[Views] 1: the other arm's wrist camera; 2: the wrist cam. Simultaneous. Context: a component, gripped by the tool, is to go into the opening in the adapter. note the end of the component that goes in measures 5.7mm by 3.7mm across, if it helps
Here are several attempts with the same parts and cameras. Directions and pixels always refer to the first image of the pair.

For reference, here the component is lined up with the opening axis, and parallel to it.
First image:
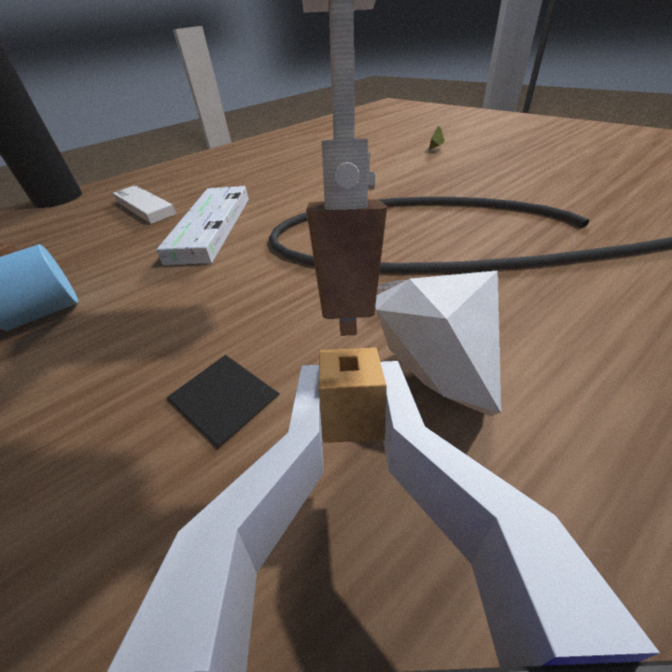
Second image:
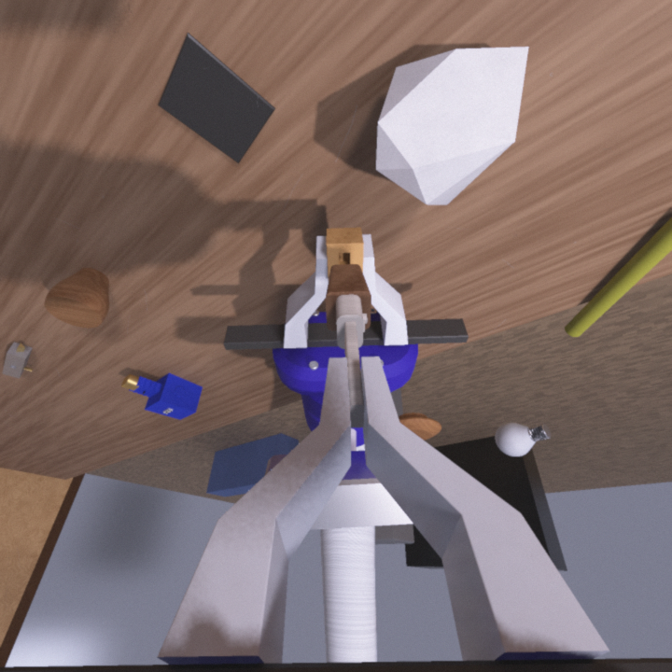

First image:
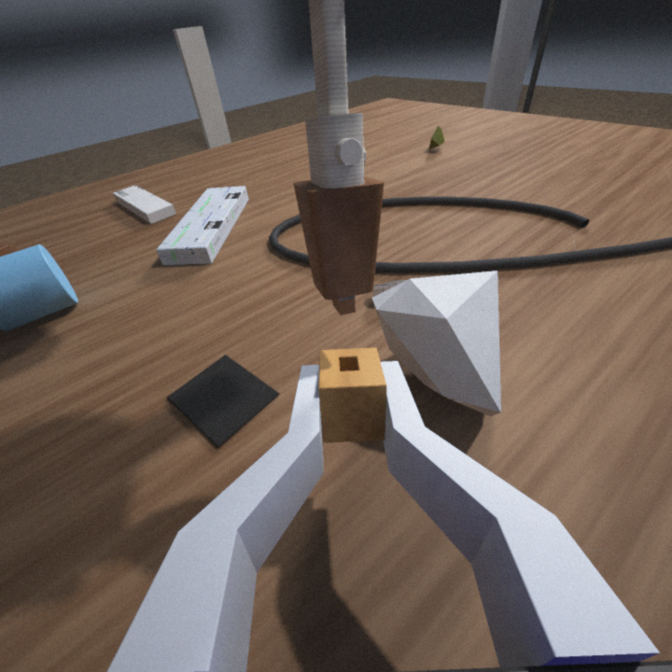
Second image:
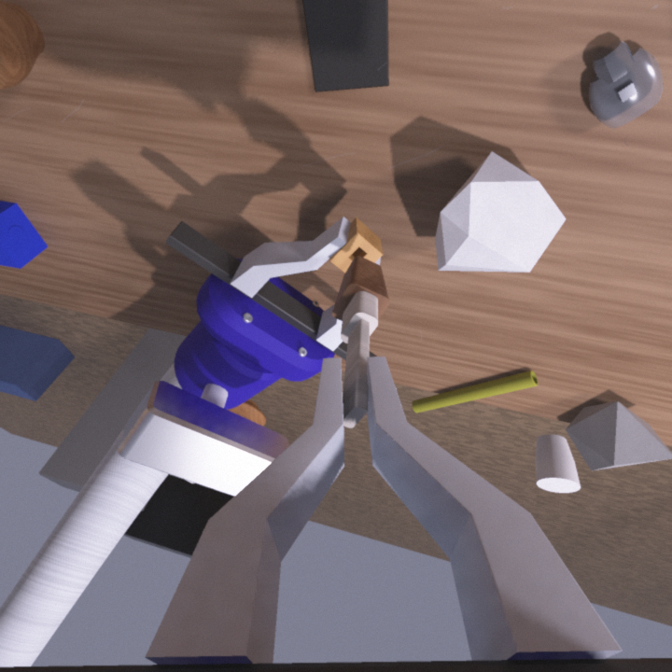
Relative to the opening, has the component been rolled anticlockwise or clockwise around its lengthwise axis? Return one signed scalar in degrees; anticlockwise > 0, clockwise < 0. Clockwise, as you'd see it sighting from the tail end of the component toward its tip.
16
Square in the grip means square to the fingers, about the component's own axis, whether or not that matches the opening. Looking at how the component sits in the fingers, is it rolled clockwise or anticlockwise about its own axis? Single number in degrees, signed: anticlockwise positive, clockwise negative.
-27
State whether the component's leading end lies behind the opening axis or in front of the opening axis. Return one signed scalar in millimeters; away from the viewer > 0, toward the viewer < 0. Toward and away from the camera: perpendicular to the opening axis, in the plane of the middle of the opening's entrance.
3.1
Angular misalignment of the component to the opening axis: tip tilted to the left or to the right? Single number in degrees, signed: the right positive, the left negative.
2
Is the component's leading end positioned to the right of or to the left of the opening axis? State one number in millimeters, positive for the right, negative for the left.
-0.8
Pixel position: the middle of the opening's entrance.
(348, 363)
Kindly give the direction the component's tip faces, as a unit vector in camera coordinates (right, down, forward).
[0.07, 0.86, 0.51]

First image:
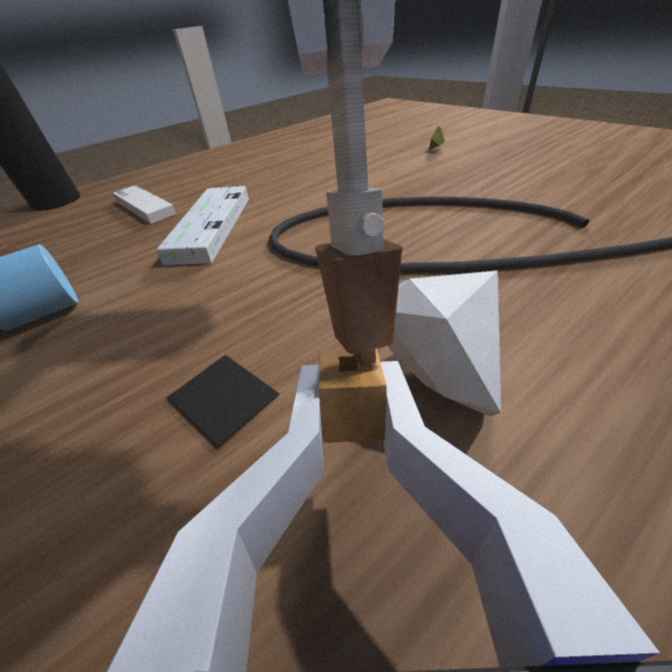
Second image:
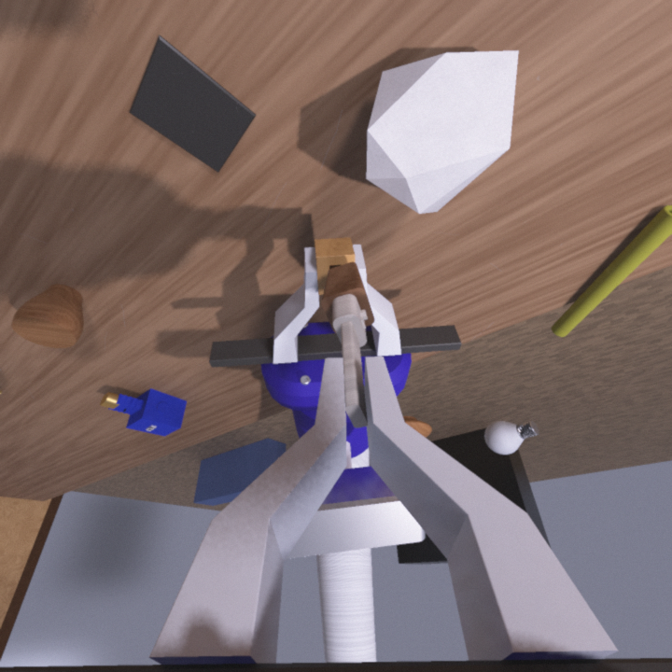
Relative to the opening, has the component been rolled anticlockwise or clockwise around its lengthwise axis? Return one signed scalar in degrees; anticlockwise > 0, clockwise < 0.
18
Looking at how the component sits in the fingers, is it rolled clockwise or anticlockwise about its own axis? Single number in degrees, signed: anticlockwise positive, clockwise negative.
18
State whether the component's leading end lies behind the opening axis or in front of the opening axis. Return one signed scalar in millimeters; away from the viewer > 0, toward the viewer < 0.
1.1
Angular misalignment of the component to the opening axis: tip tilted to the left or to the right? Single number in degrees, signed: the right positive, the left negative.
4
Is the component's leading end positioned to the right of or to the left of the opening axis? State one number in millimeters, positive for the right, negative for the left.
3.9
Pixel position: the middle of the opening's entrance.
(348, 363)
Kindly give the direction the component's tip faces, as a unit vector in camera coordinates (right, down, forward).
[0.10, 0.89, 0.45]

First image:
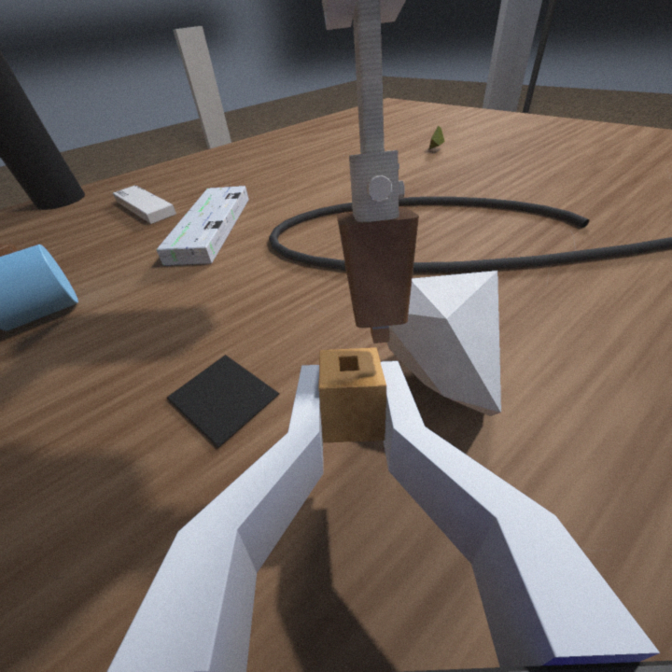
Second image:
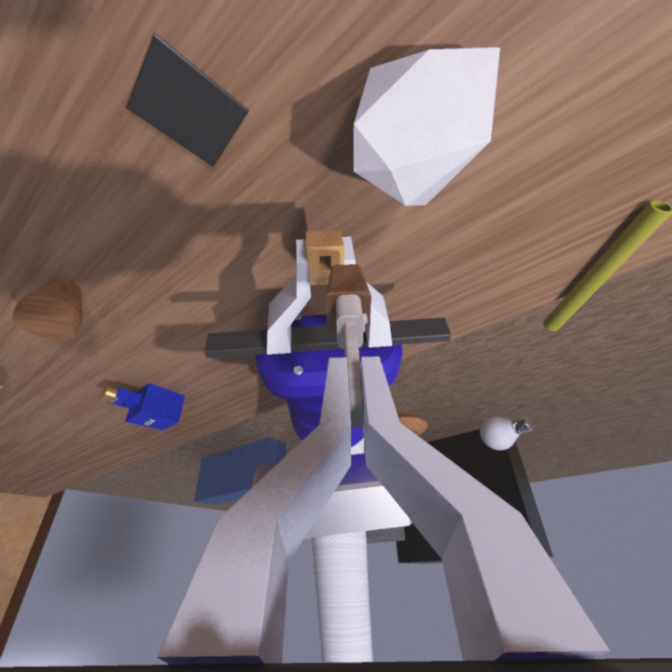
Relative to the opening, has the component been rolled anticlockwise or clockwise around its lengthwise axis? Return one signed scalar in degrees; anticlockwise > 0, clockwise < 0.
0
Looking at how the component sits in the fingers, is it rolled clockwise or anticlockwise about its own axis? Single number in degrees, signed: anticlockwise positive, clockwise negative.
0
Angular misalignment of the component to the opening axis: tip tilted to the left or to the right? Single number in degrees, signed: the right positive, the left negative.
3
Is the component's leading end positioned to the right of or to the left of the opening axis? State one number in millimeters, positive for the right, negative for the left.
7.4
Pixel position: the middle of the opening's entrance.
(348, 363)
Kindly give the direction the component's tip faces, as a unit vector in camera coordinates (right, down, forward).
[0.10, 0.89, 0.45]

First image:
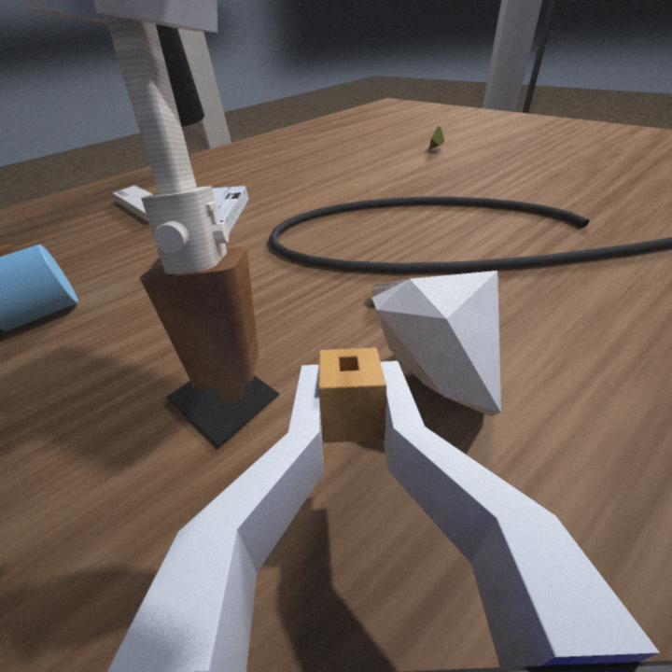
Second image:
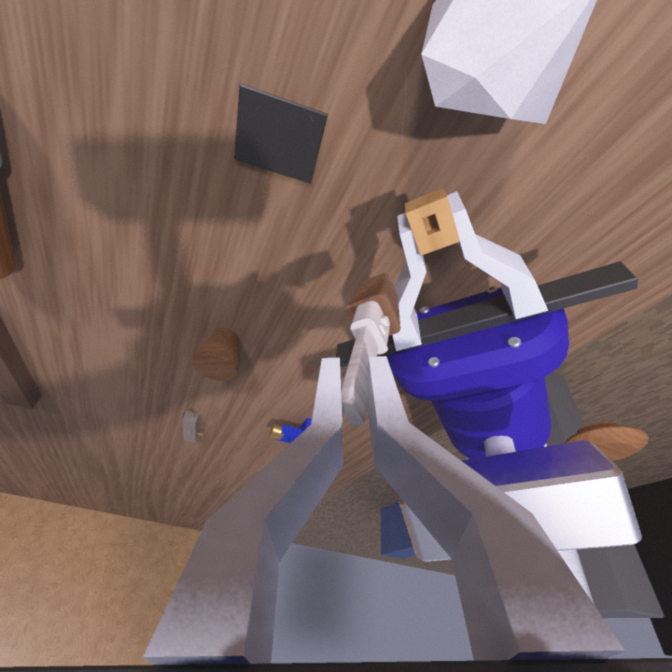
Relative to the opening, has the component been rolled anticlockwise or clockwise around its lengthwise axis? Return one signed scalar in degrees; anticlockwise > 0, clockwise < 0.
2
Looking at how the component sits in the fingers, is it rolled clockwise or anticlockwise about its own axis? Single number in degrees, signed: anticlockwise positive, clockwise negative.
26
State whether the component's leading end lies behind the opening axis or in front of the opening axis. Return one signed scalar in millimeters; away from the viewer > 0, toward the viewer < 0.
-10.9
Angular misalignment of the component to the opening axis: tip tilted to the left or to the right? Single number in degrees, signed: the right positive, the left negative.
3
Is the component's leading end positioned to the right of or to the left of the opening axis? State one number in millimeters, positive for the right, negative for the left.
-25.7
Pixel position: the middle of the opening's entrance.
(348, 363)
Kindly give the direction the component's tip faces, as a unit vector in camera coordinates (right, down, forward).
[0.10, 0.89, 0.45]
